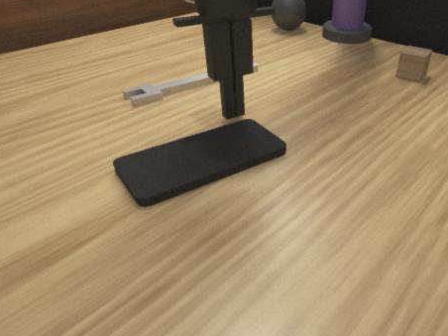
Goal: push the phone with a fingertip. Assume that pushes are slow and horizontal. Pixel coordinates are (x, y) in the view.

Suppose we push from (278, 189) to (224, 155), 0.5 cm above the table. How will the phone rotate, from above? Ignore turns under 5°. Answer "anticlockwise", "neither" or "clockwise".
anticlockwise
